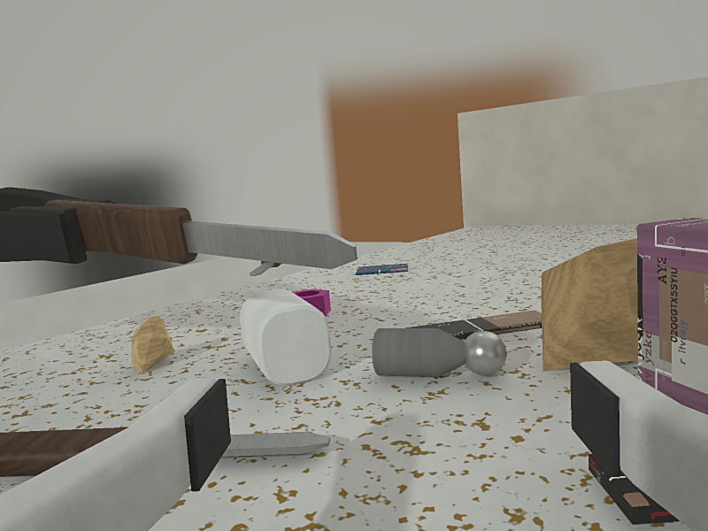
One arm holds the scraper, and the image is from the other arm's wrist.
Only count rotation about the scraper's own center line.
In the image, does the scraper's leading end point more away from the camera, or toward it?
Toward
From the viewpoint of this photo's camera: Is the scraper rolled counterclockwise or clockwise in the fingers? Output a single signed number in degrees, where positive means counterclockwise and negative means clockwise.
2.9
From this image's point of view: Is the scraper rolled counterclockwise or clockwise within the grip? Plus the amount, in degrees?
Counterclockwise, 2.9°
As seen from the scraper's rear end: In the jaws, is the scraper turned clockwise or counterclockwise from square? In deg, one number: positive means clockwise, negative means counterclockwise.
2.9
